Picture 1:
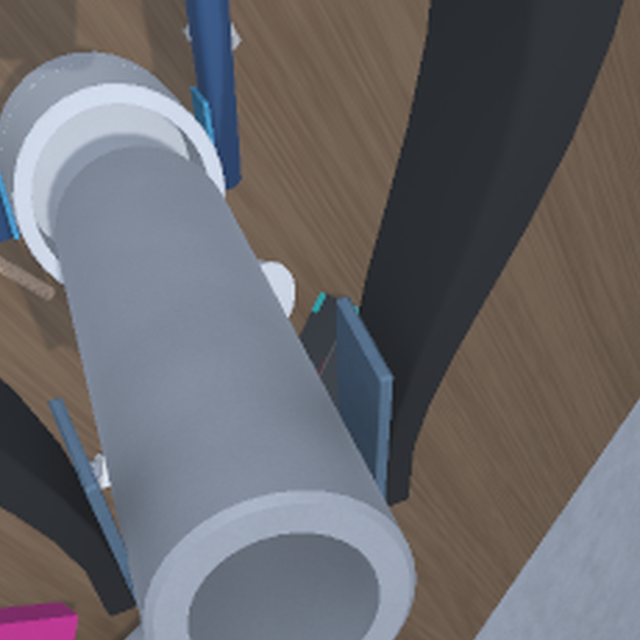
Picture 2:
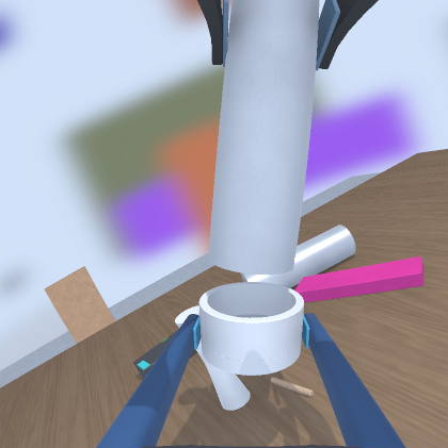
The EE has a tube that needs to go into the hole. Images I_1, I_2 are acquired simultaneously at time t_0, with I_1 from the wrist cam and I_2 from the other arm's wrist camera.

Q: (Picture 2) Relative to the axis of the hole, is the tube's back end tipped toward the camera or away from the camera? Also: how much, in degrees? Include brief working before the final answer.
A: If it were straight, the tube would be seen about 74° from end-on
It's seen about 74° from end-on
Its back end leans 74 - 74 = 0°
Answer: 0°

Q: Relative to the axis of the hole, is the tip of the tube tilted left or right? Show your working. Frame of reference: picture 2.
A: Tip at [251, 261]
50 mm back along its center line: [262, 152]
If it were straight, that would be at [250, 152]
The difference has a component of 11.9 px right
At about 2.27 px/mm, that's 11.9 / 2.27 = 5.2 mm
Its back end leans asin(5.2 / 50) = 6° that way, so its tip points left
Answer: Left
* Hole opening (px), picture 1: [123, 200]
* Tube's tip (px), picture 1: [146, 239]
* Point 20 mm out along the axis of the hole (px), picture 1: [145, 232]
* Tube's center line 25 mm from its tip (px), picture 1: [164, 286]
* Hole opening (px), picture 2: [251, 298]
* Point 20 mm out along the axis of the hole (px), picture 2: [251, 258]
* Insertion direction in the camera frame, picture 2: [0.02, 0.96, 0.29]
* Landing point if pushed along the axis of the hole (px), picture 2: [251, 297]
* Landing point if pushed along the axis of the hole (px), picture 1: [127, 210]
